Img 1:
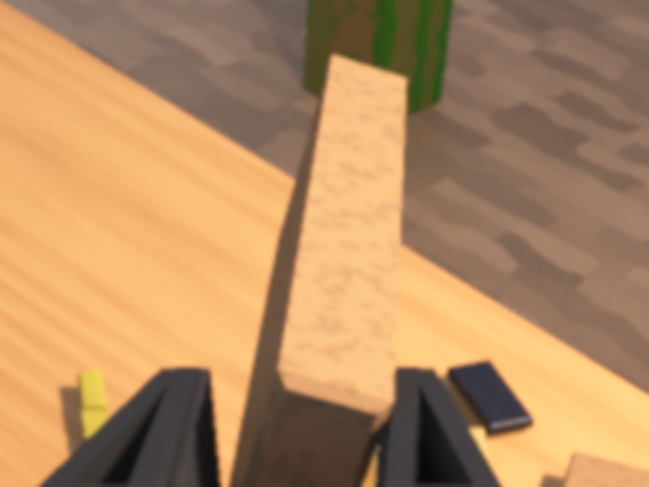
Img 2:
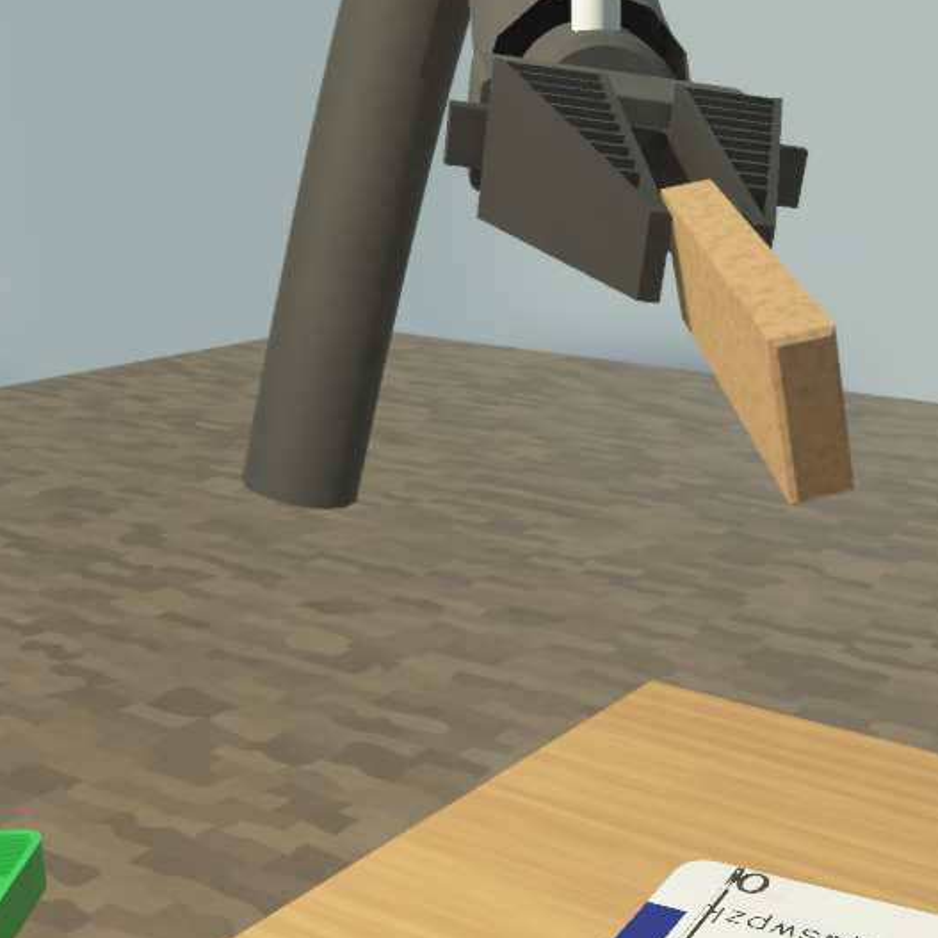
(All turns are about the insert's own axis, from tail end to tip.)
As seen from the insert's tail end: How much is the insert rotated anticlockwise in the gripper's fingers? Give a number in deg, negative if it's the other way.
-19
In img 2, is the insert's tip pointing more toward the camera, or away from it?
Toward
